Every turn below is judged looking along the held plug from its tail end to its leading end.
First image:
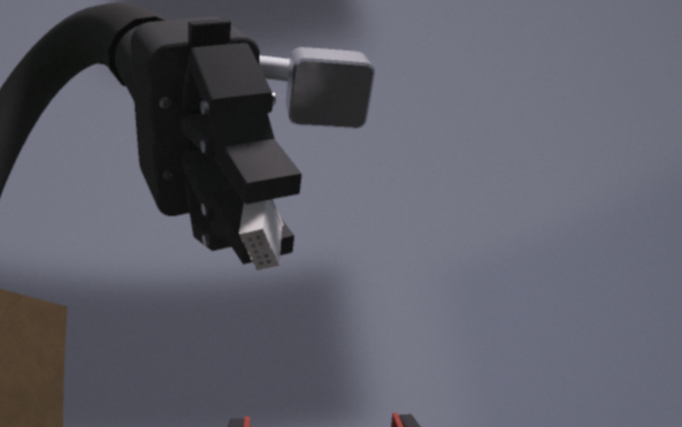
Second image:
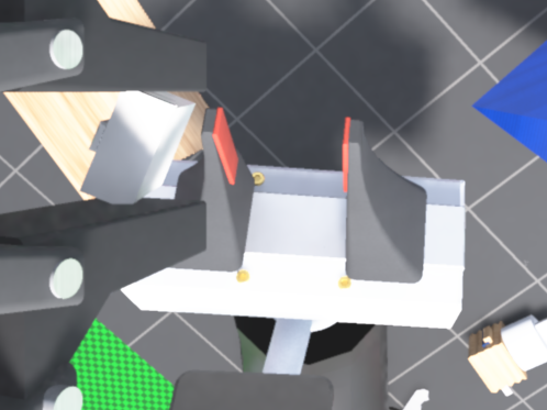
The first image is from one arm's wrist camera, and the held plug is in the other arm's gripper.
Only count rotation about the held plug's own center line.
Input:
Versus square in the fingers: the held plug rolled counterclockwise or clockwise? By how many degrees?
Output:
22° clockwise
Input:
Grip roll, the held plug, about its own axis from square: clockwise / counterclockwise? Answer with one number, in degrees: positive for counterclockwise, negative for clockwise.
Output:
-22
